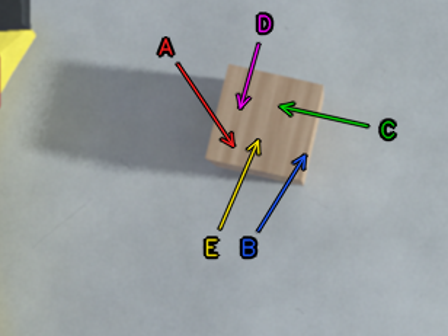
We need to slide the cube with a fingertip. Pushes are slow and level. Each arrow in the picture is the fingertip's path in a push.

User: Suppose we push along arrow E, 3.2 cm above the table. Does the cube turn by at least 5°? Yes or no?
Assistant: No
